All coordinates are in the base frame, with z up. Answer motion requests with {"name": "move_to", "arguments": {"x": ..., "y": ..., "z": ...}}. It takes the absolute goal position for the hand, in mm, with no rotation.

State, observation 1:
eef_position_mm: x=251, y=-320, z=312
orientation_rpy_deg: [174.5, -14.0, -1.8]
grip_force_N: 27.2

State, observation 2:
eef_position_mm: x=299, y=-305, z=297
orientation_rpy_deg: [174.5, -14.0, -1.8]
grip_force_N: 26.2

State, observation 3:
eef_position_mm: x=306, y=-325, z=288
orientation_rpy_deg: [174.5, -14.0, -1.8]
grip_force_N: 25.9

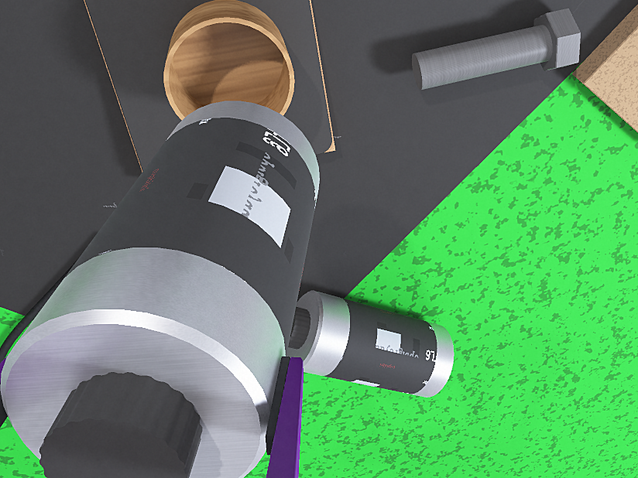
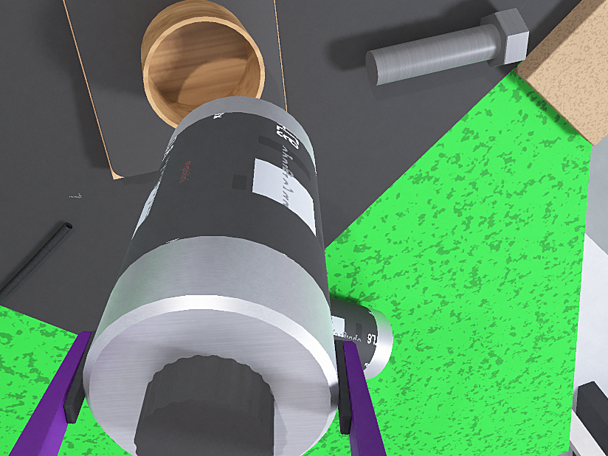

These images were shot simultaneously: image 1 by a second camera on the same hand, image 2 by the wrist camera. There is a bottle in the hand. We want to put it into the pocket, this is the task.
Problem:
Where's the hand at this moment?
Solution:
x=306, y=-325, z=288

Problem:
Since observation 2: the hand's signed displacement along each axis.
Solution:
x=7, y=-20, z=-9
